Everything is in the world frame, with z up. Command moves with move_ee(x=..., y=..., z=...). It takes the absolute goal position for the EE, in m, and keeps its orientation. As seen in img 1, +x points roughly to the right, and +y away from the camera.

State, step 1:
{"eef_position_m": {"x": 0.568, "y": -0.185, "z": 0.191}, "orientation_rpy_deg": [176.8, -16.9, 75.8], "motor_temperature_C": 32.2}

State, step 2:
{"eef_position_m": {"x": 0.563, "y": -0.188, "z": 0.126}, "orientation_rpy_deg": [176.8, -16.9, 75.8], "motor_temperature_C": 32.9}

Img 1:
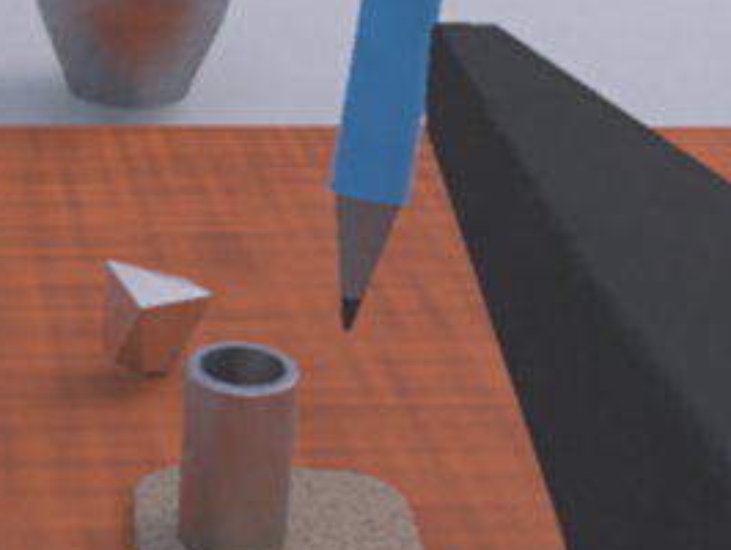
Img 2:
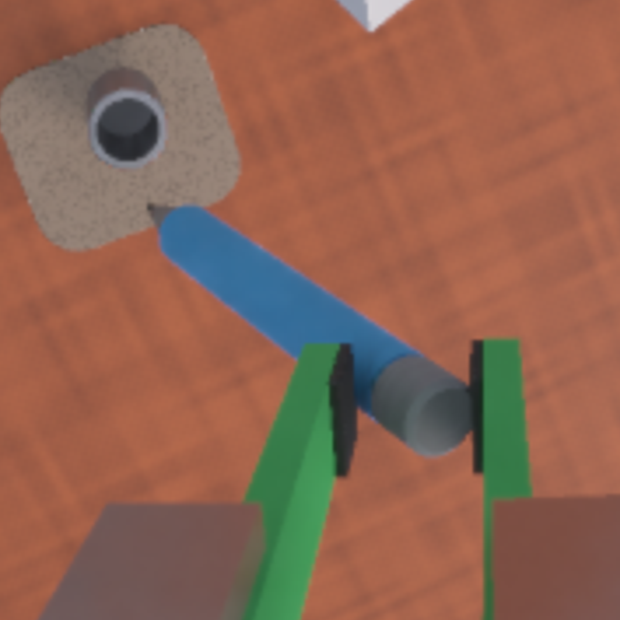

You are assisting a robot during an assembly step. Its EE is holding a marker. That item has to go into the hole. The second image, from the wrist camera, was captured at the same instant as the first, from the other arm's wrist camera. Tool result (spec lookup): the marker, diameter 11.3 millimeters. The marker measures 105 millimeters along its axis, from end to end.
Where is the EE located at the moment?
{"x": 0.563, "y": -0.188, "z": 0.126}

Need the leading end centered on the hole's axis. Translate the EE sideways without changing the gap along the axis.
move_ee(x=0.549, y=-0.187, z=0.126)

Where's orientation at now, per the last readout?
[176.8, -16.9, 75.8]
